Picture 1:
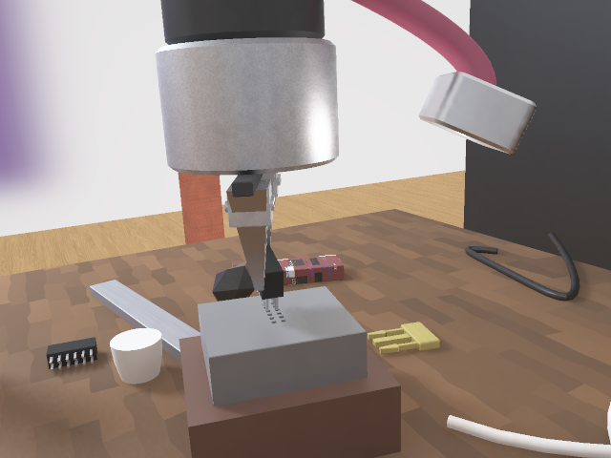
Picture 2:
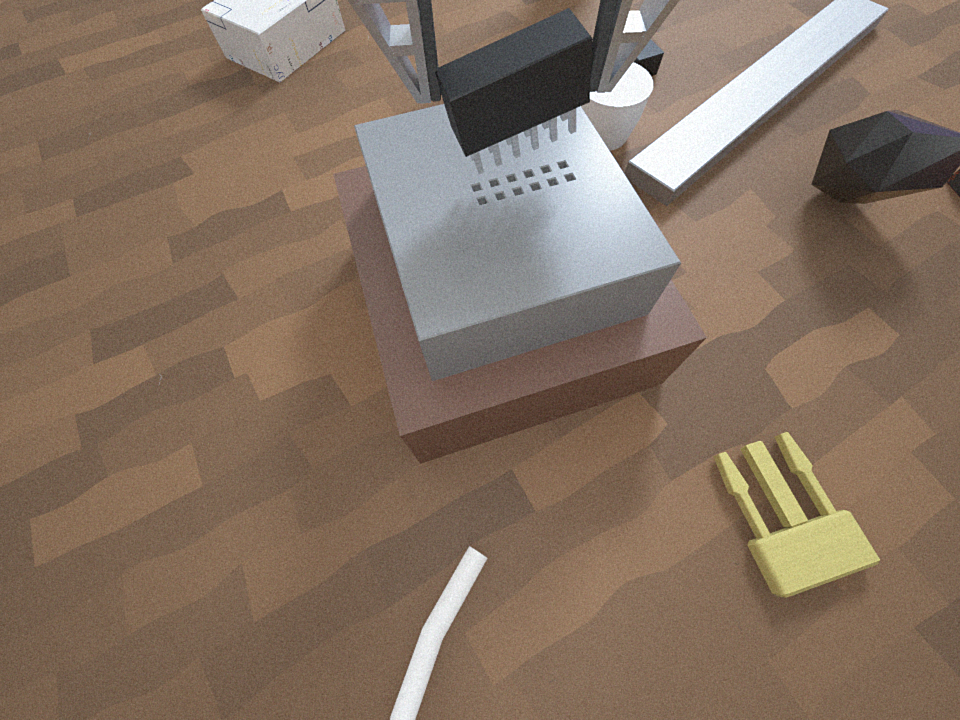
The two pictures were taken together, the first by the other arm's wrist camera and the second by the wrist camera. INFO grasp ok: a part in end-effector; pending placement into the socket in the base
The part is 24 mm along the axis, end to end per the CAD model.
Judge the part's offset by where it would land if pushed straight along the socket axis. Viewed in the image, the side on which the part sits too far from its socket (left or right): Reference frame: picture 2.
Left

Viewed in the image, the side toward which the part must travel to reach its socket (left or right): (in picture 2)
Right

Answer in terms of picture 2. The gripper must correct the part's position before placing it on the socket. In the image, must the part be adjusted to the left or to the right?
To the right

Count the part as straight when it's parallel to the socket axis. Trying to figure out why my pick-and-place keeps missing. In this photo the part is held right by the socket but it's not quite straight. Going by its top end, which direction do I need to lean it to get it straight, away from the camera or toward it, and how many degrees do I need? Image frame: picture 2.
Away from the camera, 5°

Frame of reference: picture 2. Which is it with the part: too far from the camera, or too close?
Too far from the camera, 3 mm.

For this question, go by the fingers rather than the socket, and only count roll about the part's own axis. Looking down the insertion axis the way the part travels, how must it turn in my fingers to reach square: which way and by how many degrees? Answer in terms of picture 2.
Clockwise, 17 degrees

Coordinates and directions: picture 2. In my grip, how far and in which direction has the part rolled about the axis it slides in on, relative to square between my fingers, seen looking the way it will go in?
17° counterclockwise

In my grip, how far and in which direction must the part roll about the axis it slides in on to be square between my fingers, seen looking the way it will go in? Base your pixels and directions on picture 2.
17° clockwise

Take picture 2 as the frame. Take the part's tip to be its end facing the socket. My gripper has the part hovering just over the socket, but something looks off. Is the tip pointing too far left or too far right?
Too far right.

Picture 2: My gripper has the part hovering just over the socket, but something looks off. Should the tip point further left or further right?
Further left.
